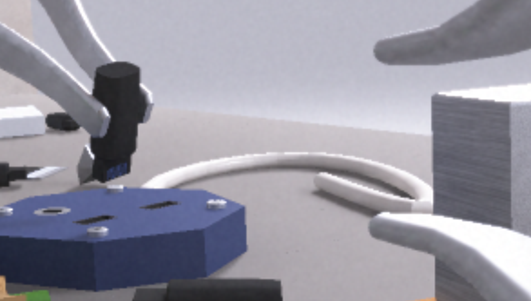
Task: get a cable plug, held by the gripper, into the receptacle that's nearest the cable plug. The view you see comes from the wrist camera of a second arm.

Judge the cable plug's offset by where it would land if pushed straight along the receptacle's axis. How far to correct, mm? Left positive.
5.2 mm
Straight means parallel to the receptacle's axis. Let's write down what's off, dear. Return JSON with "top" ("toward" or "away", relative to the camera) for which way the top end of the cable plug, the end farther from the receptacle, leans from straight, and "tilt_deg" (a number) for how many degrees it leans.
{"top": "toward", "tilt_deg": 19}
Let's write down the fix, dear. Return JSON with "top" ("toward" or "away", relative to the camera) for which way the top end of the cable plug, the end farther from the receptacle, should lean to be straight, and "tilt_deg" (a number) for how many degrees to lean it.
{"top": "away", "tilt_deg": 19}
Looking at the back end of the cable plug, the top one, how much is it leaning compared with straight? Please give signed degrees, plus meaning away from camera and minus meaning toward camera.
-19°
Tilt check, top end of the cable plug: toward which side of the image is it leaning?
Right
